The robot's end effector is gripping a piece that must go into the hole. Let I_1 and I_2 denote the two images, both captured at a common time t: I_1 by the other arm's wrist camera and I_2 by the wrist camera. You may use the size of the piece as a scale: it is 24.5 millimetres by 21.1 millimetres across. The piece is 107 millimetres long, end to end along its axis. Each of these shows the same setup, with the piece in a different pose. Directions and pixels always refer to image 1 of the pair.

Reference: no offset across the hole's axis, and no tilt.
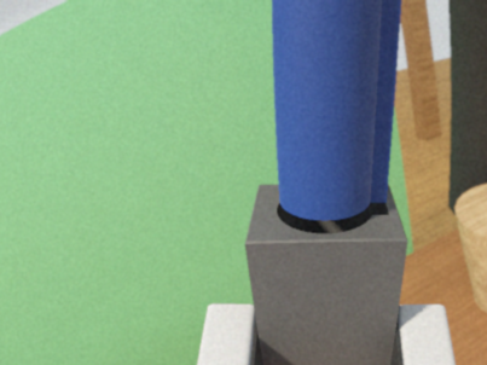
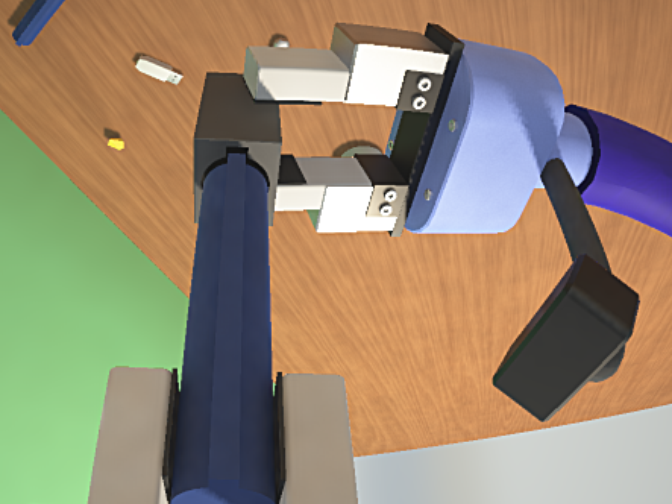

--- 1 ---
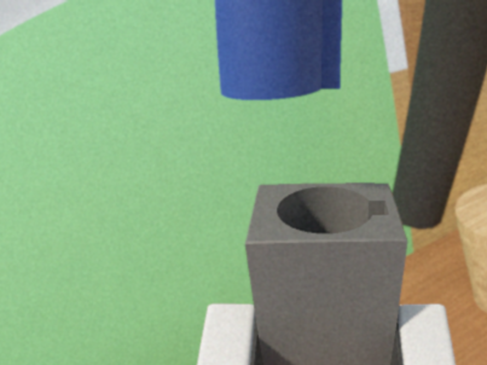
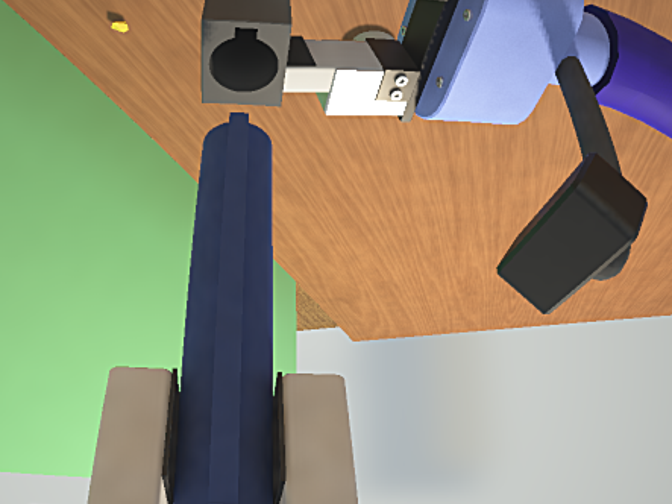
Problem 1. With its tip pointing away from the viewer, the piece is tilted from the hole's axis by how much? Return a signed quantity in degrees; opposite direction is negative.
0
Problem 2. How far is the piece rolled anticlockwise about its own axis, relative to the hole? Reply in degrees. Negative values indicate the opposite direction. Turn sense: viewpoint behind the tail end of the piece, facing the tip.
0
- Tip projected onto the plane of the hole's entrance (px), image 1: (278, 207)

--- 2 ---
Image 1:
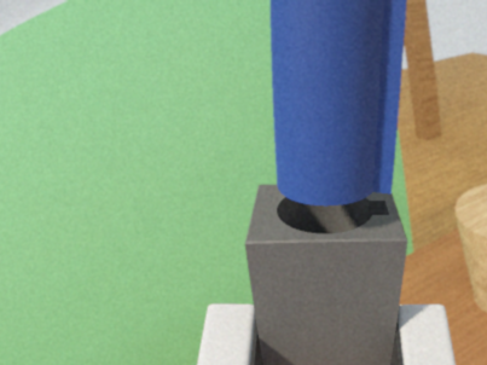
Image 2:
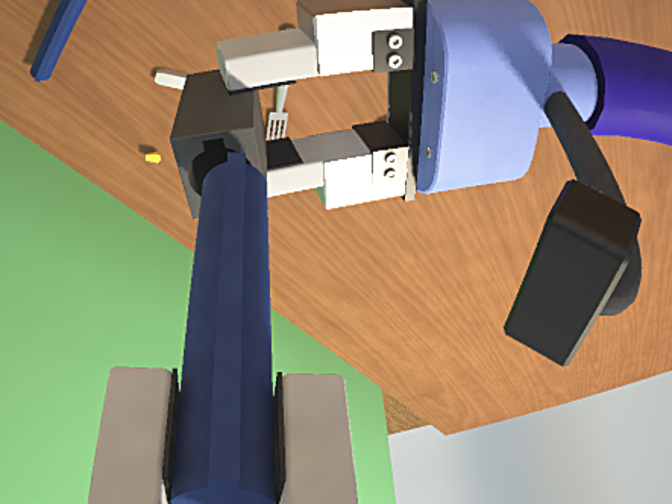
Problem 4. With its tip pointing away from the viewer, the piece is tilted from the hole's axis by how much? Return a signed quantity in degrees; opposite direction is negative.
0
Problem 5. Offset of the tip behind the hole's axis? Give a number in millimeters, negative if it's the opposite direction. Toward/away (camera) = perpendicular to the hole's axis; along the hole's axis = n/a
-5.1
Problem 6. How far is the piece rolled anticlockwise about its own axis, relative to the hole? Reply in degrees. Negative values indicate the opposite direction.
-12
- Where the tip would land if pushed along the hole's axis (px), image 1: (326, 219)
